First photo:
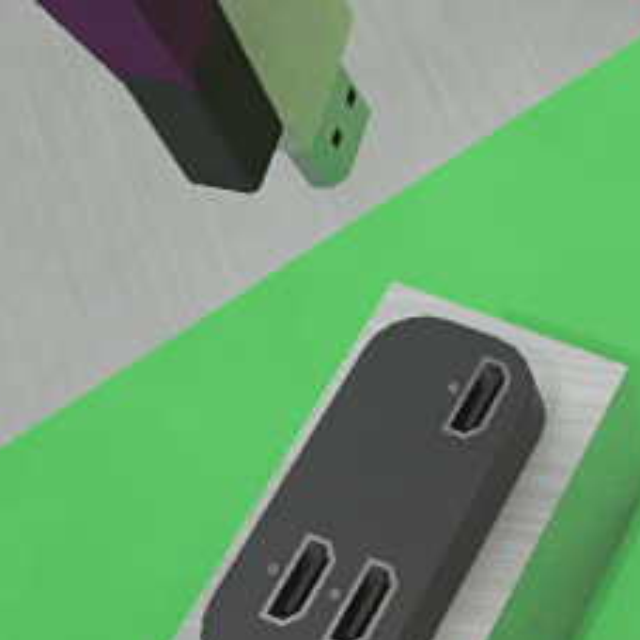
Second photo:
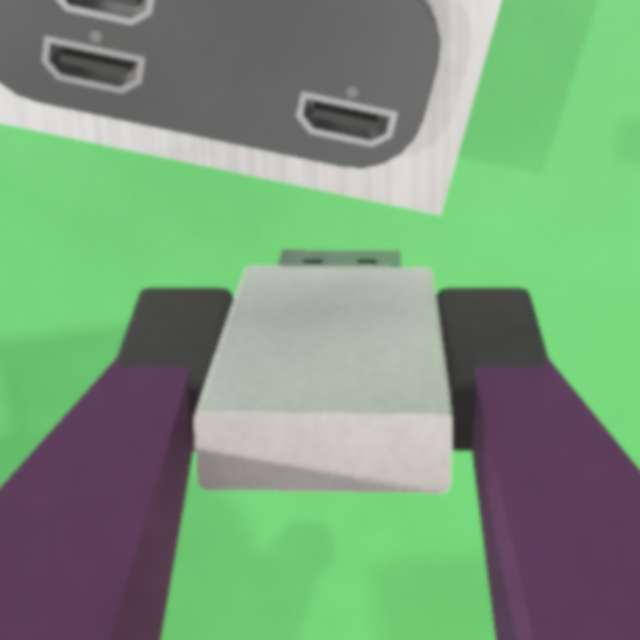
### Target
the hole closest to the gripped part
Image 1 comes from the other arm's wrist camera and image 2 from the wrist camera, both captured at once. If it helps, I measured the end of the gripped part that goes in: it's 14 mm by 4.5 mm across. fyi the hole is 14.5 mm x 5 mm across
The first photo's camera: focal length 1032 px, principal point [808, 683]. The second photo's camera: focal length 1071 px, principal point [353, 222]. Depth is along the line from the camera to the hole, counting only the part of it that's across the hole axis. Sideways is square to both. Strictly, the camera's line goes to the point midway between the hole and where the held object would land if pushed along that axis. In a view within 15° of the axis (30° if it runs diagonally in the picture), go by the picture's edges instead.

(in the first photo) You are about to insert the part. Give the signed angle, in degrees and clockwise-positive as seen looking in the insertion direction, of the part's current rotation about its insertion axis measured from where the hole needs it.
-12.7°

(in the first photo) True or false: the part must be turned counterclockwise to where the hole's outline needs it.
False

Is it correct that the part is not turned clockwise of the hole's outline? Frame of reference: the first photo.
Yes

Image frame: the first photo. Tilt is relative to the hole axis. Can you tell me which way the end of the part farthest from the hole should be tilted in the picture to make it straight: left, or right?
Right

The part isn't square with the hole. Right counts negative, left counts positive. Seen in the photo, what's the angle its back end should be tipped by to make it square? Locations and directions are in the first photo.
-5.3°
